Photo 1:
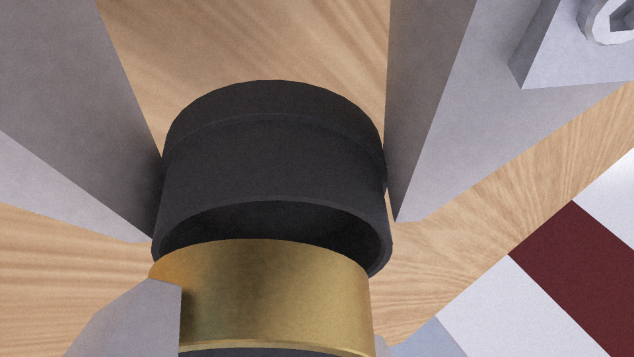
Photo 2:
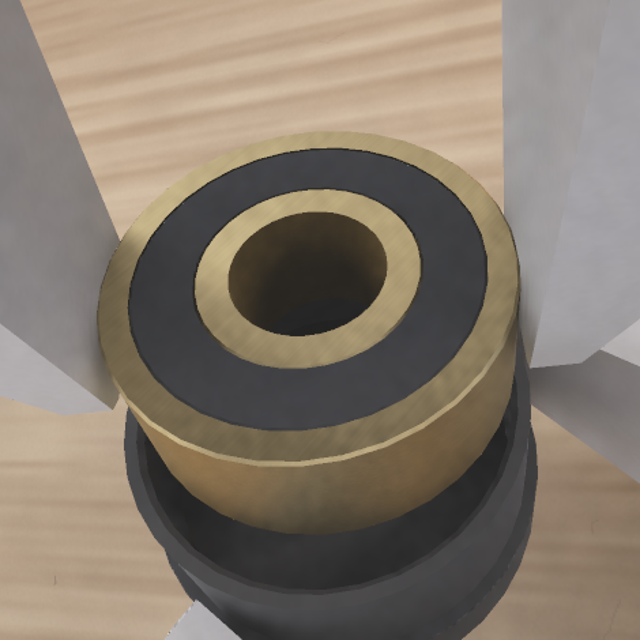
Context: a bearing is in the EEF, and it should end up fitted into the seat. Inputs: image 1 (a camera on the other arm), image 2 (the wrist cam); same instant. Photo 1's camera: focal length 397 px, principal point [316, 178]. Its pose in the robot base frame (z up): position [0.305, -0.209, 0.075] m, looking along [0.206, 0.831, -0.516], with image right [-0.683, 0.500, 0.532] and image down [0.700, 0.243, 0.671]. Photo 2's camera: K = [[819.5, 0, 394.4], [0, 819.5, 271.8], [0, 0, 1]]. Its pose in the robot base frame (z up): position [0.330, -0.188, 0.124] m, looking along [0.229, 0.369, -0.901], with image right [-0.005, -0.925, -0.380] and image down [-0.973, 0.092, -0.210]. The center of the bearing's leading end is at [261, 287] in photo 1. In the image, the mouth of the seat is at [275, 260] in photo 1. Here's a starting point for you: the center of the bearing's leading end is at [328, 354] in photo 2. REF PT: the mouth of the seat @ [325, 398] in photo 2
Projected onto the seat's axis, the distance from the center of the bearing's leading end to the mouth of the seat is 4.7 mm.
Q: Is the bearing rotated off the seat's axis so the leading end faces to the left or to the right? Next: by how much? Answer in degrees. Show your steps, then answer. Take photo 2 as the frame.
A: Leading end at [328, 354]
10 mm back along its center line: [314, 297]
If it were straight, that would be at [312, 300]
The difference has a component of 2.4 px to the right
At about 10.21 px/mm, that's 2.4 / 10.21 = 0.2 mm
Its tail end leans asin(0.2 / 10) = 1° that way, so its leading end points to the left
Answer: 1° left
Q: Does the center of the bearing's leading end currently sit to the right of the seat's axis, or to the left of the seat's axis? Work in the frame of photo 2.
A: Right
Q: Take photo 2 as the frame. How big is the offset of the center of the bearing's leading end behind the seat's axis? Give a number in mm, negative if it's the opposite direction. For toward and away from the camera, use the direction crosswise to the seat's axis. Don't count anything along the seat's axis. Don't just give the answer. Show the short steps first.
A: Photo 2: leading end at [328, 354], seat at [325, 398]
Photo 1: leading end at [261, 287], seat at [275, 260]
Let g be the gap along the axis, d the offset away from photo 2's camera, and s the offset to the right in photo 2
s ≈ 1.6 mm
In photo 2 it looks 4.4 mm out along the axis: 0.5 g + 0.86 d - 0.02 s = 4.4
In photo 1 it looks 4.9 mm out along the axis: 0.91 g + 0.37 d - 0.18 s = 4.9
Solving: g = 4.7 mm, d = 2.4 mm
Answer: 2.4
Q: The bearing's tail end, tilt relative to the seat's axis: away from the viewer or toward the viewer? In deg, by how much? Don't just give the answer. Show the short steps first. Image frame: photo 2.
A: If it were straight, the bearing would be seen about 33° from end-on
It's seen about 35° from end-on
Its tail end leans 35 - 33 = 2° away from the viewer, so its leading end points toward the viewer
Answer: 2° away
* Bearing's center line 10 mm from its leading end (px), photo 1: [258, 343]
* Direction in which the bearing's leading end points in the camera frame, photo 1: [-0.02, -0.81, 0.58]
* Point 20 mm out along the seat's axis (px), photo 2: [291, 292]
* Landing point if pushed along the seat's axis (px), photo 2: [334, 376]
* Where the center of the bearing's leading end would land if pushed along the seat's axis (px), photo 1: [262, 263]
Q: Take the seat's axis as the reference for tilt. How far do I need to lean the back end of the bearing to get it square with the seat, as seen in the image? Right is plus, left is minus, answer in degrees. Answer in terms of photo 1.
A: 2°
